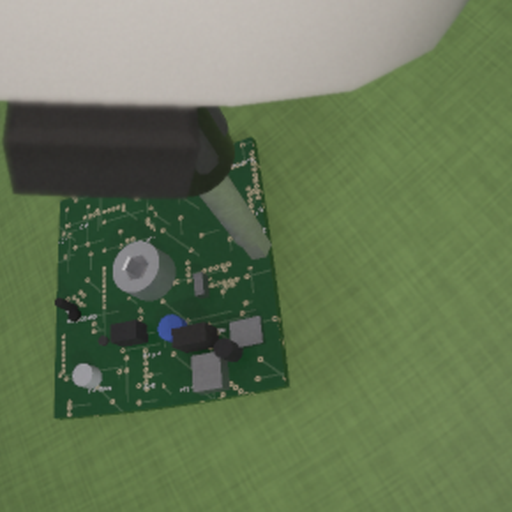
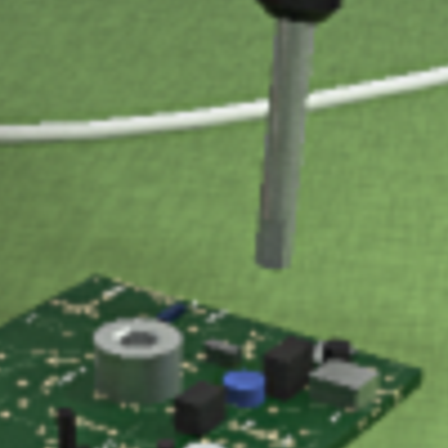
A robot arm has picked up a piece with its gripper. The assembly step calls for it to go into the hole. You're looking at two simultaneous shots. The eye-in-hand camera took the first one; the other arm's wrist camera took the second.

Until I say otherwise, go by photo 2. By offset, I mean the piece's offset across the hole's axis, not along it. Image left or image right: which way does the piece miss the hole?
Image right
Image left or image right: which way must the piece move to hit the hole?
Image left
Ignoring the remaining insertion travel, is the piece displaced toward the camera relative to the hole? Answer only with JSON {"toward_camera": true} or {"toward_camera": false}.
{"toward_camera": false}
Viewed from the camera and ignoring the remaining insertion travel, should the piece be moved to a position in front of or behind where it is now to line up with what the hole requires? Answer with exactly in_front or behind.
in_front
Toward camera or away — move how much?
30.0 mm toward the camera.
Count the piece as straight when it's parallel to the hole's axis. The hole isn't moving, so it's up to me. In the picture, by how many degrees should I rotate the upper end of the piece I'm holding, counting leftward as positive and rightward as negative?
4.3°
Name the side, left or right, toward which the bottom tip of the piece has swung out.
left
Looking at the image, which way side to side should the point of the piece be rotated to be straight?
Right
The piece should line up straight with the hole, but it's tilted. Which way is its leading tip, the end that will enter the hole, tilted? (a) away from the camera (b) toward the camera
b
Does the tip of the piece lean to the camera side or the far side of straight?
It leans to the camera side, by 6.8°.
